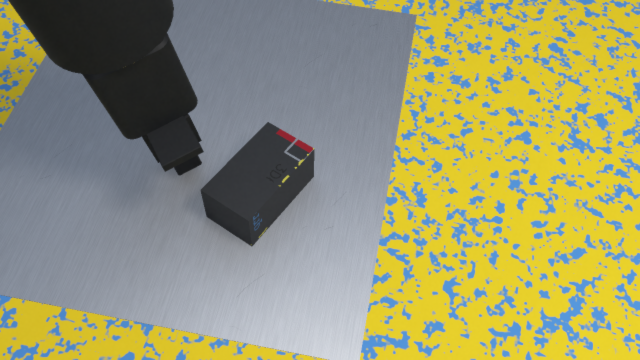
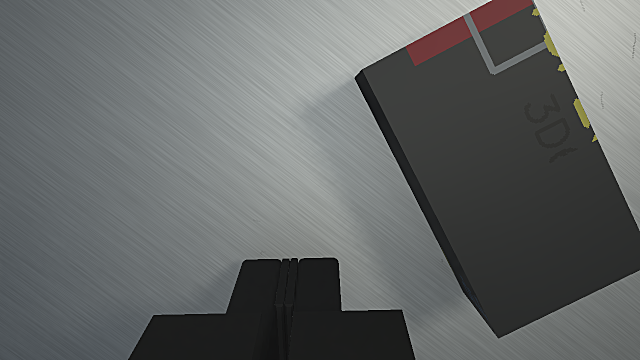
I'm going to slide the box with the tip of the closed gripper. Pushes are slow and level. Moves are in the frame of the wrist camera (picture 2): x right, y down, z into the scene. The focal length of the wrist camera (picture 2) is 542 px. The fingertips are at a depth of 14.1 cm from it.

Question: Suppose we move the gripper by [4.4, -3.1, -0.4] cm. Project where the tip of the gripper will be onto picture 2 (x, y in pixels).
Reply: [464, 167]

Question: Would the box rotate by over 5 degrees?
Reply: No.
